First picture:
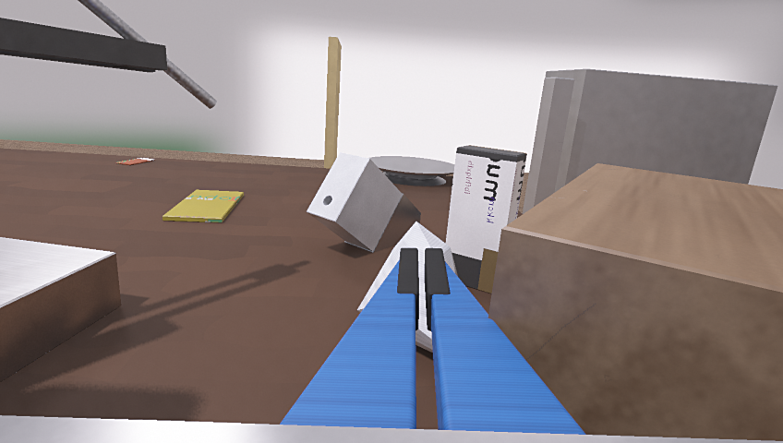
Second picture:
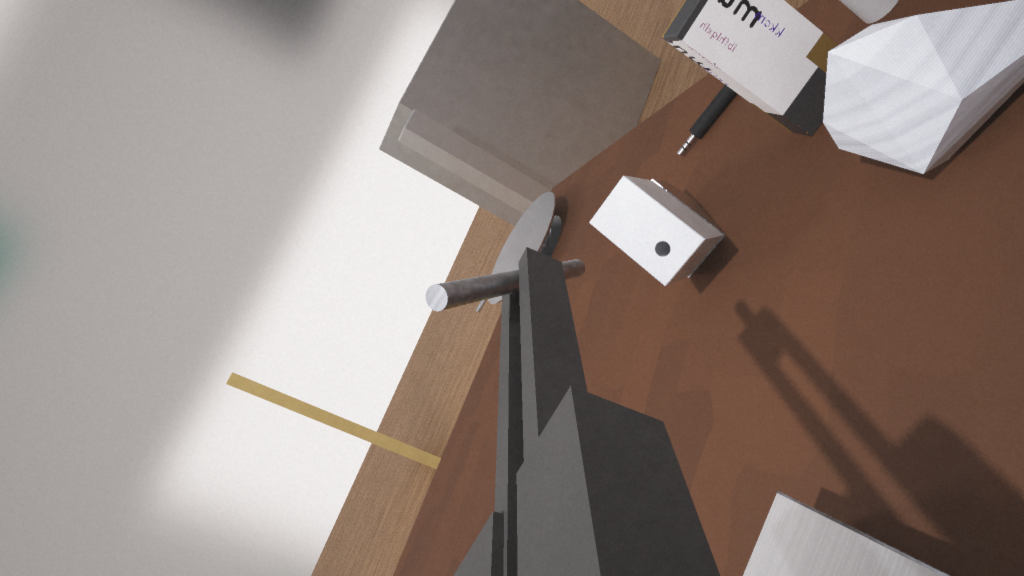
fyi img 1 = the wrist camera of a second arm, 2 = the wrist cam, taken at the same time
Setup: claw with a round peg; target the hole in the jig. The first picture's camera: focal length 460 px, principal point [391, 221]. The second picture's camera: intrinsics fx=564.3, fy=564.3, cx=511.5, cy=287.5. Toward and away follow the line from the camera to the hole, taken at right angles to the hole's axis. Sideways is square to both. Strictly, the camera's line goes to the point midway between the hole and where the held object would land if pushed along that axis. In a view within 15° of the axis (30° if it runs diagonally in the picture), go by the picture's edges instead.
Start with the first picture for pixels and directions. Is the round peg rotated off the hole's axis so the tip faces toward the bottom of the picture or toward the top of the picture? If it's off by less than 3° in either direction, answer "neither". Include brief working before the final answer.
Tip at [212, 104]
50 mm back along its center line: [106, 15]
If it were straight, that would be at [106, 15]
The difference has a component of 0.2 px toward the top of the picture
At about 2.79 px/mm, that's 0.2 / 2.79 = 0.1 mm
Its rear end leans asin(0.1 / 50) = 0° that way
Answer: neither

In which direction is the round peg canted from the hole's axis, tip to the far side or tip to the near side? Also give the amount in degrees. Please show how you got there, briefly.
Tip at [212, 104]
50 mm back along its center line: [106, 15]
If it were straight, that would be at [106, 15]
The difference has a component of 0.1 px to the near side
At about 0.81 px/mm, that's 0.1 / 0.81 = 0.1 mm
Its rear end leans asin(0.1 / 50) = 0° that way
Answer: 0°
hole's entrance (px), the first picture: [327, 200]
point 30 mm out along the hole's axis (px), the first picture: [296, 174]
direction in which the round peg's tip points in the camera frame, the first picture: [0.46, 0.44, 0.77]
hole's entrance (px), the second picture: [662, 248]
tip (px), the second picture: [576, 268]
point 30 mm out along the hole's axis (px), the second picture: [641, 253]
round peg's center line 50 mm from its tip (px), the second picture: [479, 288]
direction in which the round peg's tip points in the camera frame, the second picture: [0.49, -0.11, 0.86]
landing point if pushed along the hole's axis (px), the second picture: [661, 249]
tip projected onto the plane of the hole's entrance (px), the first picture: [326, 199]
